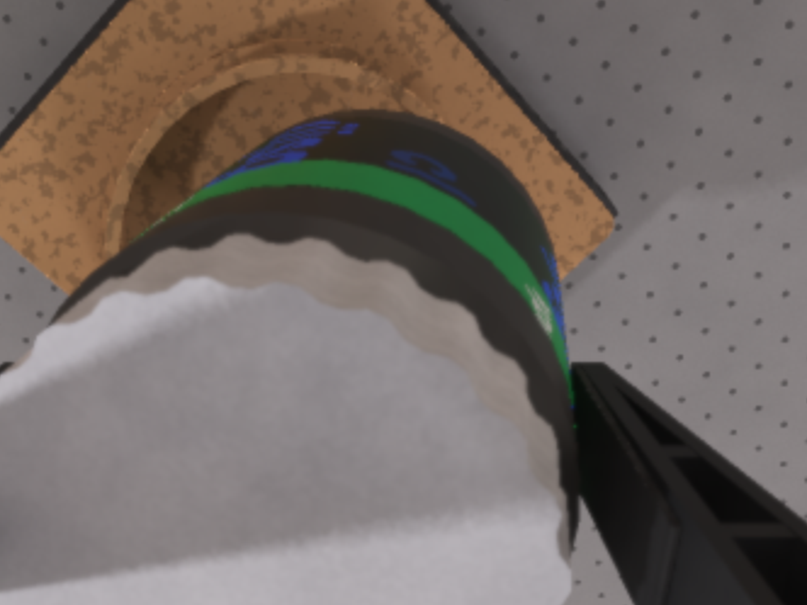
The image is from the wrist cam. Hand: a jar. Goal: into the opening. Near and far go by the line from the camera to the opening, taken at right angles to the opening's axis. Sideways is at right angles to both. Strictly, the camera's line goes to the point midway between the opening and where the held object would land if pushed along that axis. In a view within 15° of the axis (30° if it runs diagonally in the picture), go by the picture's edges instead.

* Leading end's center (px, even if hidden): (370, 295)
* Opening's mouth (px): (299, 258)
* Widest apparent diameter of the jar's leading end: 339 px
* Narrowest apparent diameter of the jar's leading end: 319 px
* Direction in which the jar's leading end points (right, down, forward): [0.20, -0.42, 0.88]
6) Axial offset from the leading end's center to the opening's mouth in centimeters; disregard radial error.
Hard to tell when looking along the axis: about 2.20 to 4.00 cm. A side view would settle it.
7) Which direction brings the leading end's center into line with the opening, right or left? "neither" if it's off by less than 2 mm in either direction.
Left
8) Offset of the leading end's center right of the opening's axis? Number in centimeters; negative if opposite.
+0.87
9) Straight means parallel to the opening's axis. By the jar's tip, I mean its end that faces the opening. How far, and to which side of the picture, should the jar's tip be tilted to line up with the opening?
16° to the left
